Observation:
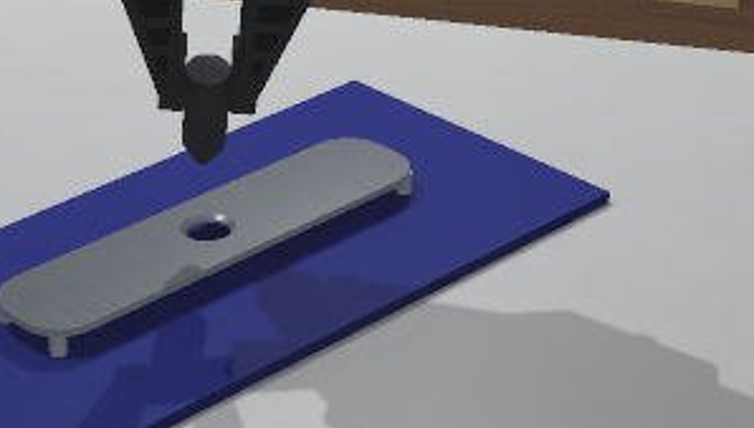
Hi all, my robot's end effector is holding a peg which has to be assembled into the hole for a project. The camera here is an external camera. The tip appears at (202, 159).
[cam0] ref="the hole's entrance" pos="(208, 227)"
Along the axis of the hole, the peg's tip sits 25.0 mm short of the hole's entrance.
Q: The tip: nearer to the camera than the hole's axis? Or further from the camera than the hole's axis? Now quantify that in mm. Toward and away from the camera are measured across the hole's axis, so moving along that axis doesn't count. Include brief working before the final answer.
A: Tip at (202, 159), hole at (208, 227)
Gap along the axis ≈ 25.0 mm
Pushed straight in, it lands at (206, 232)
Its miss has a component of 5.1 px nearer to the camera
Scale that way ≈ 1.59 px/mm
Offset = 5.1 / 1.59 = 3.2 mm
Answer: 3.2 mm nearer
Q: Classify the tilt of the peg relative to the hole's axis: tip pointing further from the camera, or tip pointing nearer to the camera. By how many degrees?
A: 17° further
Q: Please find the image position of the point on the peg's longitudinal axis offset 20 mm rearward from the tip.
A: (205, 110)
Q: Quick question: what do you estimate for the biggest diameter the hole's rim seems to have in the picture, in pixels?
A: 46
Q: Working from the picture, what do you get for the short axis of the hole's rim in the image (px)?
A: 22
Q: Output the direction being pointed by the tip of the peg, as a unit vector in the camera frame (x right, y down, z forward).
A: [-0.08, 0.68, 0.73]
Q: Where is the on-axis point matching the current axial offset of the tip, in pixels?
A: (204, 154)
